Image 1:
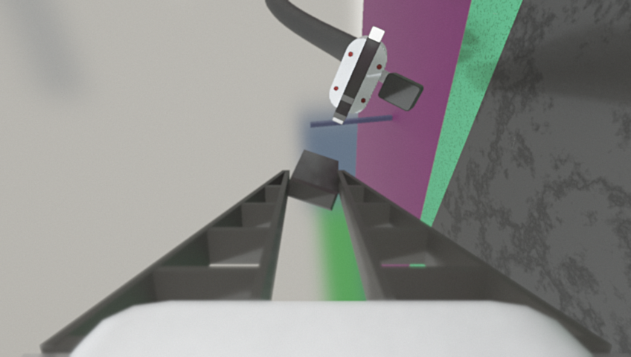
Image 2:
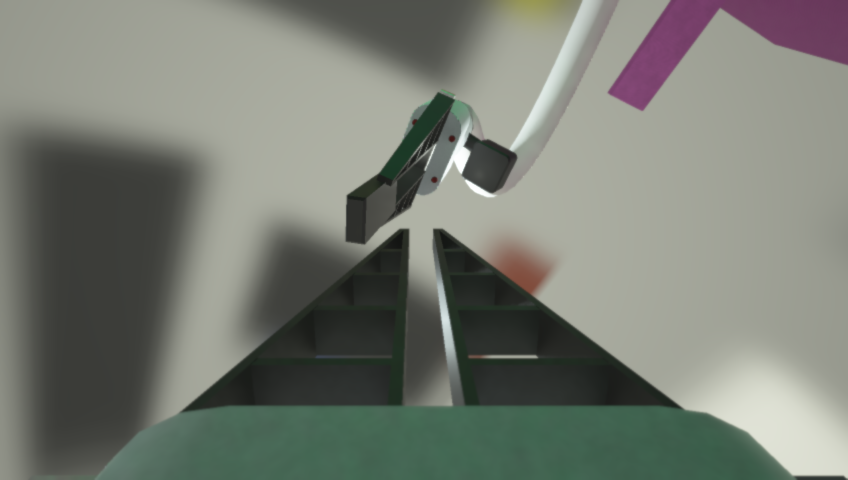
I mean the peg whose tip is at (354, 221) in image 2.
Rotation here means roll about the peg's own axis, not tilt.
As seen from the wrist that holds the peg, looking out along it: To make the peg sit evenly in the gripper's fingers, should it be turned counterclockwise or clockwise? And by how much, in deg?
18 deg counterclockwise
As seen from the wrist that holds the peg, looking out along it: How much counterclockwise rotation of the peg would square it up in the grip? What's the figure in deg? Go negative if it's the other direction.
18
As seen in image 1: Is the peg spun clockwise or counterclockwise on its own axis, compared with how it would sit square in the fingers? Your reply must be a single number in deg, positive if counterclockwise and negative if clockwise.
-18
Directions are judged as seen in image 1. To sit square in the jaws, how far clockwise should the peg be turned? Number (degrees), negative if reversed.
-18
